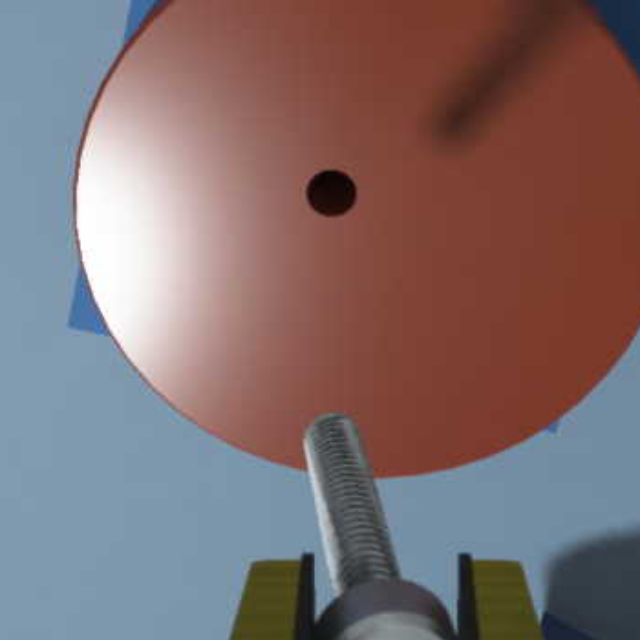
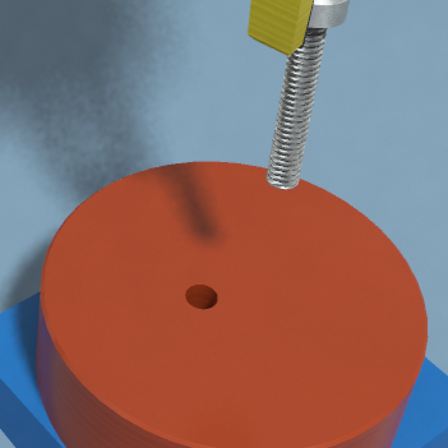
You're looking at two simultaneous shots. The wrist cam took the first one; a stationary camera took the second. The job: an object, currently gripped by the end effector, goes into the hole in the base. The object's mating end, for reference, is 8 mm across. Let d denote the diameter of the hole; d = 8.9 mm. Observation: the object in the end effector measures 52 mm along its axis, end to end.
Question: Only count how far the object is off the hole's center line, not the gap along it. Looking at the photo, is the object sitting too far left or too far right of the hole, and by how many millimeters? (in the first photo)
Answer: Too far right, 3.2 mm
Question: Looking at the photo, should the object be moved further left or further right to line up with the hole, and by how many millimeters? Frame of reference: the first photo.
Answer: Further left, 3.2 mm
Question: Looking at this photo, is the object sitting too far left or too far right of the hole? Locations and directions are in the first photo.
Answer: It's sitting too far right.
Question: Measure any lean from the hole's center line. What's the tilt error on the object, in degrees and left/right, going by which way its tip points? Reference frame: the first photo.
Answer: 8° left
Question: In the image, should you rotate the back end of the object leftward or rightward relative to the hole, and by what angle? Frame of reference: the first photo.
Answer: Leftward, 8°
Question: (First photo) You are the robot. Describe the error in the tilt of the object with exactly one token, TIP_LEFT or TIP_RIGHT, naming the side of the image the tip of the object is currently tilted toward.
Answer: TIP_LEFT
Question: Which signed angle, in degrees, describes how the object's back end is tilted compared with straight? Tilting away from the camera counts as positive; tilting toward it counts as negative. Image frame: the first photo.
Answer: -7°
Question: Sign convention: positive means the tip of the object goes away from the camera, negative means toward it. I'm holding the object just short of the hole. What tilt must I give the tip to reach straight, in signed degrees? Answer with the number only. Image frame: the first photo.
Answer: -7
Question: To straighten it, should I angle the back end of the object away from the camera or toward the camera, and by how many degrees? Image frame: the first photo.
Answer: Away from the camera, 7 degrees
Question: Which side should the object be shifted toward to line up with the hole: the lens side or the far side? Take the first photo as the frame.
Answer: the lens side
